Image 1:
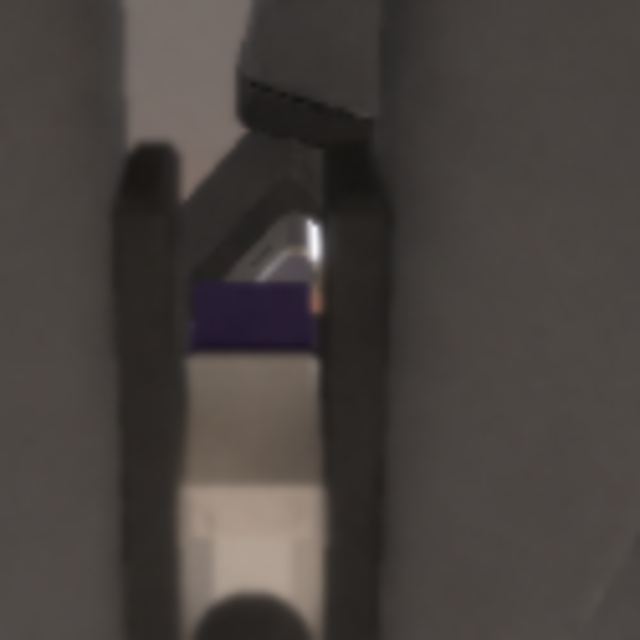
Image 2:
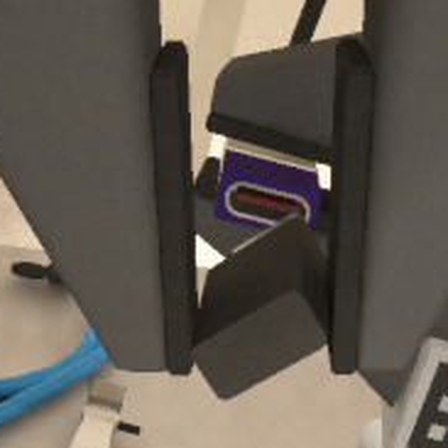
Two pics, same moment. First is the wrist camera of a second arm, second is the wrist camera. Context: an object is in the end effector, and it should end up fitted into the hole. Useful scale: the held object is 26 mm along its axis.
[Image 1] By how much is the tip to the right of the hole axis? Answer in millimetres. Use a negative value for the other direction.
0.1
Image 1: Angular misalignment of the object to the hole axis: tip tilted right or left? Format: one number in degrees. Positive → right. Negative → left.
0
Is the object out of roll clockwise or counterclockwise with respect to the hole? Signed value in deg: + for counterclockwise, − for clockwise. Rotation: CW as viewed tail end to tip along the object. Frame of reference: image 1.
45
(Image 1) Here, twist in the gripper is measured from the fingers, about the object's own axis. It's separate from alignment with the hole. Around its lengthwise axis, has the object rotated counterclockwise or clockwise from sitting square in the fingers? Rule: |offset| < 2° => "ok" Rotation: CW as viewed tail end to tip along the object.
counterclockwise
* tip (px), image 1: (254, 320)
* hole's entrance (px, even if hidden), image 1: (252, 410)
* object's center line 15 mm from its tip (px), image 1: (253, 241)
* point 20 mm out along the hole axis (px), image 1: (252, 271)
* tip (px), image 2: (268, 242)
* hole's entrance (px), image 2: (267, 205)
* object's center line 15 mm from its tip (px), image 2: (263, 298)
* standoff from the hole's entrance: 12.0 mm
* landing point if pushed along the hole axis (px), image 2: (268, 205)
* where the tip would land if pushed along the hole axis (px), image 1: (254, 409)
